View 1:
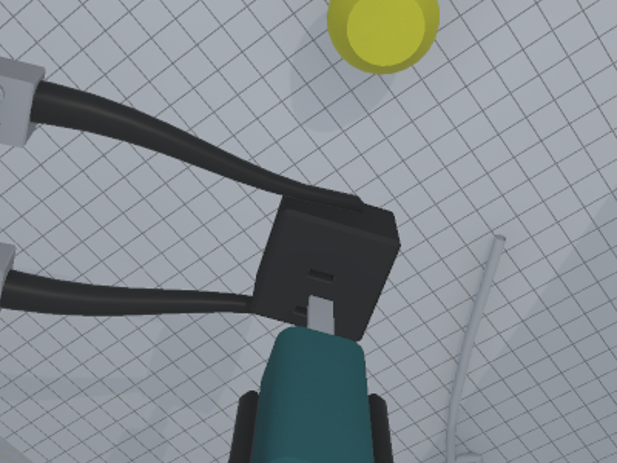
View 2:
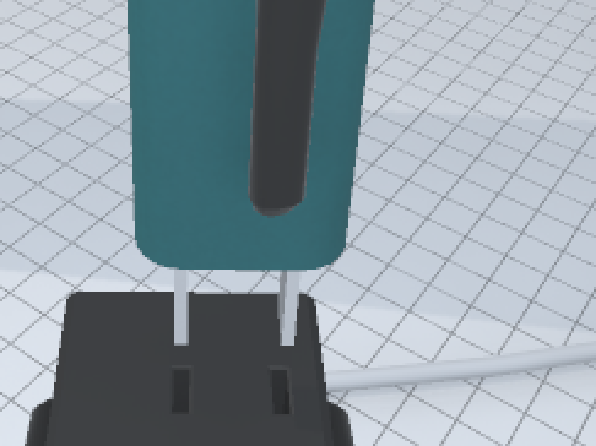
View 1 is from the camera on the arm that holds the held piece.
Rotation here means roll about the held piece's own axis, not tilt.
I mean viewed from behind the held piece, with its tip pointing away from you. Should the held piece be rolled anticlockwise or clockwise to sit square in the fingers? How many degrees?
17° anticlockwise
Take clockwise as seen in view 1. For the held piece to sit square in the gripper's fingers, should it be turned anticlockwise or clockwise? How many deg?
17° anticlockwise
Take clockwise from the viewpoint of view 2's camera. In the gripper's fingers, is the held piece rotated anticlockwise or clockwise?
clockwise
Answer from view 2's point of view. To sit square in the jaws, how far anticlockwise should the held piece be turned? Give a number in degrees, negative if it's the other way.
17
